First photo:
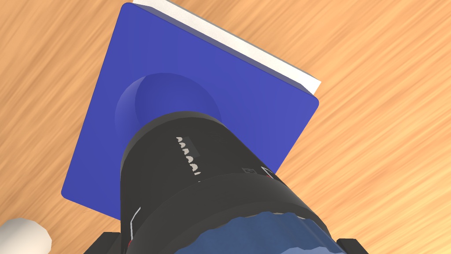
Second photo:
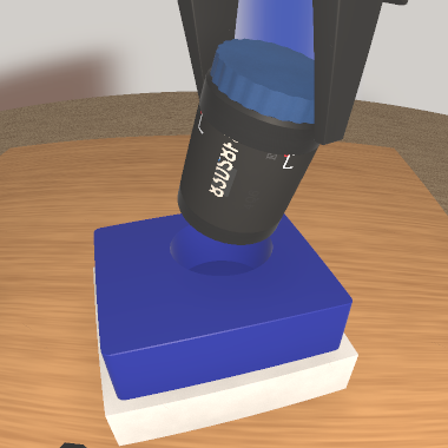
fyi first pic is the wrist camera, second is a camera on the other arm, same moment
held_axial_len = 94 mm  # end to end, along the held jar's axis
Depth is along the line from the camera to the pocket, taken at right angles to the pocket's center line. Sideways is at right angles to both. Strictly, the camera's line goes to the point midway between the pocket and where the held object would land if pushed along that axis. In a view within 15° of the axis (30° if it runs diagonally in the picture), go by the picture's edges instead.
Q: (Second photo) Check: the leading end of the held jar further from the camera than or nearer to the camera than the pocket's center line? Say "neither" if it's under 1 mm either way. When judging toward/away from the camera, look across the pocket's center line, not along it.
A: Nearer
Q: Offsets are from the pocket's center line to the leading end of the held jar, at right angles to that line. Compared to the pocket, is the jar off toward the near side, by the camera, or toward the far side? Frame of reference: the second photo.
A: Toward the near side, 16.4 mm.
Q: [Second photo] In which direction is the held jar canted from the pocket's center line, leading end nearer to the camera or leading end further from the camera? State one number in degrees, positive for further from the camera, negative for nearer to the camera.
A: 16
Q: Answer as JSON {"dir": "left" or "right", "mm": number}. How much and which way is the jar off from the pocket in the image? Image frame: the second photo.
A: {"dir": "right", "mm": 4.6}
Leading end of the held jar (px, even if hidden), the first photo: (182, 165)
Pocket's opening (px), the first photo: (168, 126)
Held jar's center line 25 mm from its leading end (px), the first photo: (193, 191)
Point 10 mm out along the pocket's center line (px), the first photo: (164, 132)
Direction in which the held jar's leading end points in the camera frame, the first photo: [-0.34, -0.33, 0.88]
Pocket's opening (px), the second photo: (221, 244)
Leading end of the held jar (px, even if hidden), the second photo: (228, 206)
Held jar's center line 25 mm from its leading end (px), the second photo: (239, 175)
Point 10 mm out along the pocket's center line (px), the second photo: (221, 231)
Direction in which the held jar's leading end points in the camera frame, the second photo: [-0.24, 0.50, 0.83]
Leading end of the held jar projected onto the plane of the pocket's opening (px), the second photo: (228, 258)
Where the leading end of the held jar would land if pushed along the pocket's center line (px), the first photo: (192, 138)
